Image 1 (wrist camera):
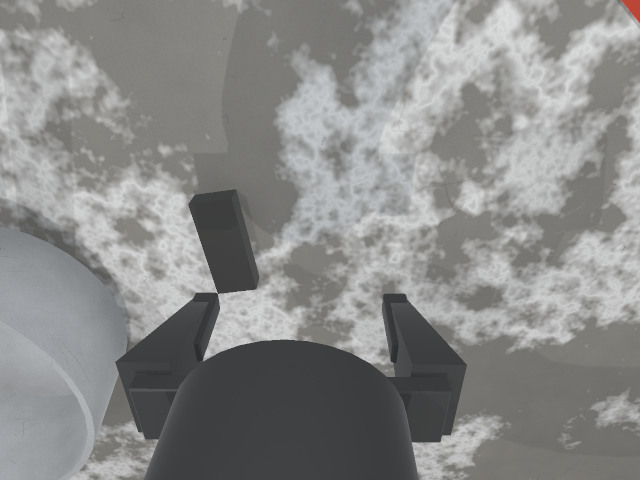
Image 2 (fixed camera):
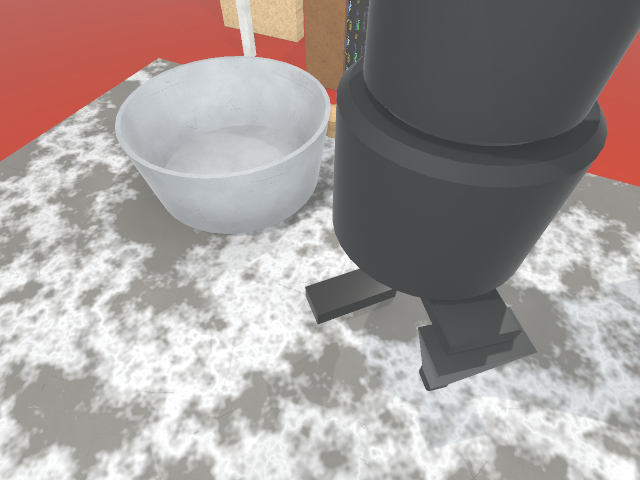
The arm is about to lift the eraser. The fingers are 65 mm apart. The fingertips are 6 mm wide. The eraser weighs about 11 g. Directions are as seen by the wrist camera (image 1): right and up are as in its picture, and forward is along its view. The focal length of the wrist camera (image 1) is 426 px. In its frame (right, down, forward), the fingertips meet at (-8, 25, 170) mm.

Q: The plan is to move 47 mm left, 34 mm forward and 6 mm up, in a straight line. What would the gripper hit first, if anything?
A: Nothing
